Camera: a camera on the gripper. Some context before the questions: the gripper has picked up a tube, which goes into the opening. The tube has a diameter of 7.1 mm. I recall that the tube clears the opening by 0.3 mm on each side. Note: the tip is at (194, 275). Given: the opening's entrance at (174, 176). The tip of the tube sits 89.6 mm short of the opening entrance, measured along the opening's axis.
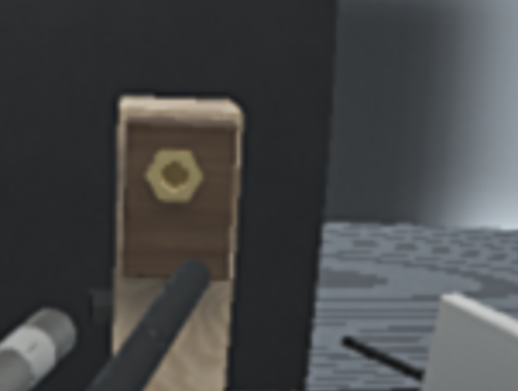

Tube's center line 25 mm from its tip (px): (163, 321)
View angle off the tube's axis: 23 degrees
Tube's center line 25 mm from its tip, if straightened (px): (200, 315)
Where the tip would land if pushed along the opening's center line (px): (181, 191)
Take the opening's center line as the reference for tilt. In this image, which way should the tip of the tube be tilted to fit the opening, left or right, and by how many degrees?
Left, 15 degrees
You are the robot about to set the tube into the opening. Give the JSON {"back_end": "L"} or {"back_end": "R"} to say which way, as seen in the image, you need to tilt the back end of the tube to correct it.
{"back_end": "R"}
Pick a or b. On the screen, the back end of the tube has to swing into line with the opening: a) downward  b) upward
b
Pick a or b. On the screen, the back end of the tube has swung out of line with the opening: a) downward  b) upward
a
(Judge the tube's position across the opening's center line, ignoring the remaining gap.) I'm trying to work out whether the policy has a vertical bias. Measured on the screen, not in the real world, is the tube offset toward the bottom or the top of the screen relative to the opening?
Bottom
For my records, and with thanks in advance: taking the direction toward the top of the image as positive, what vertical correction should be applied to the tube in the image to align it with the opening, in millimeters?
+4.4 mm
